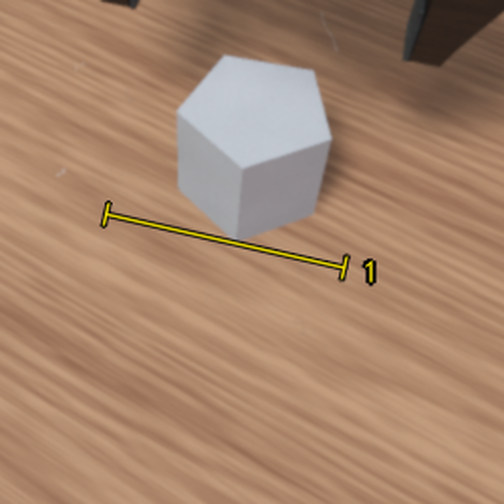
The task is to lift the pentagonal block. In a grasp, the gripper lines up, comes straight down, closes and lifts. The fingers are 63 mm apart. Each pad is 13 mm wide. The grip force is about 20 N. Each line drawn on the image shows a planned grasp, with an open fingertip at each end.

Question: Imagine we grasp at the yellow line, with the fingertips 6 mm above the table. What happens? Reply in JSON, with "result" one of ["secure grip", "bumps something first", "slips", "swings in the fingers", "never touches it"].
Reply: {"result": "slips"}
